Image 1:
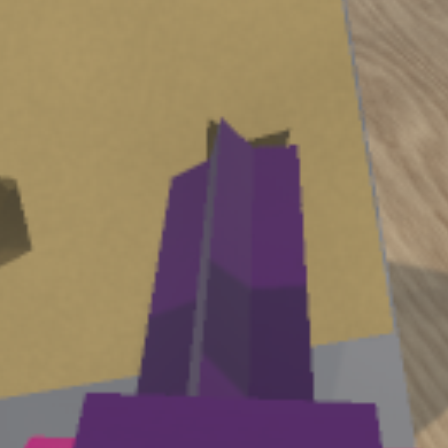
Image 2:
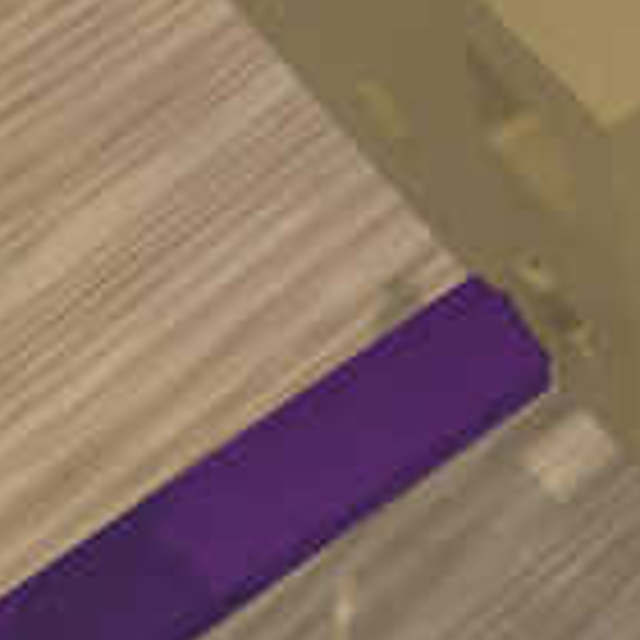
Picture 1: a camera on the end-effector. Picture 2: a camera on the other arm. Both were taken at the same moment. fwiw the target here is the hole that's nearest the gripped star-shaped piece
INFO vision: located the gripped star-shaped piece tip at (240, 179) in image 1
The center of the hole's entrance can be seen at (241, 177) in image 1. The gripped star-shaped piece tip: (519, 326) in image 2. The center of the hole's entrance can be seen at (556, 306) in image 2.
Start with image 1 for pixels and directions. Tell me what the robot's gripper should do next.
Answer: Tilt the gripped star-shaped piece's back end 2° toward the viewer, pivoting on its tip. Twist it 12° anticlockwise, as seen from its back end. Shift the gripped star-shaped piece 1 mm away from the viewer. Then push it straight in.
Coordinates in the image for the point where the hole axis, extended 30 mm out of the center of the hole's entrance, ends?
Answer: (242, 307)
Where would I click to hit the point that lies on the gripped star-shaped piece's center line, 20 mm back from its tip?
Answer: (236, 272)
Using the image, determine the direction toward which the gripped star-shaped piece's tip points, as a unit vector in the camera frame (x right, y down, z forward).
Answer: [-0.02, -0.37, 0.93]
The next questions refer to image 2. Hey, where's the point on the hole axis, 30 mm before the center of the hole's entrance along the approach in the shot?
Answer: (232, 535)
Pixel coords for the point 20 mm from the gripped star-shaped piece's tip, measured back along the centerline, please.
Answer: (302, 478)
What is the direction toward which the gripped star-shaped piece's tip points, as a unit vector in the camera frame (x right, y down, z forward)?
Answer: [0.79, -0.56, 0.23]
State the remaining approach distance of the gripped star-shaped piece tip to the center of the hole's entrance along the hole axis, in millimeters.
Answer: 4 mm
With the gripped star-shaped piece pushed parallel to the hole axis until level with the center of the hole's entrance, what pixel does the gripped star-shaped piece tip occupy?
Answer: (556, 301)
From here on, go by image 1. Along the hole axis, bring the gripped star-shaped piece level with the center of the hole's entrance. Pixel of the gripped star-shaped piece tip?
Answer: (240, 167)
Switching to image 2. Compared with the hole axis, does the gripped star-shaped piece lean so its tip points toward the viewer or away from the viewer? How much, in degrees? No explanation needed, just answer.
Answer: toward, 2°
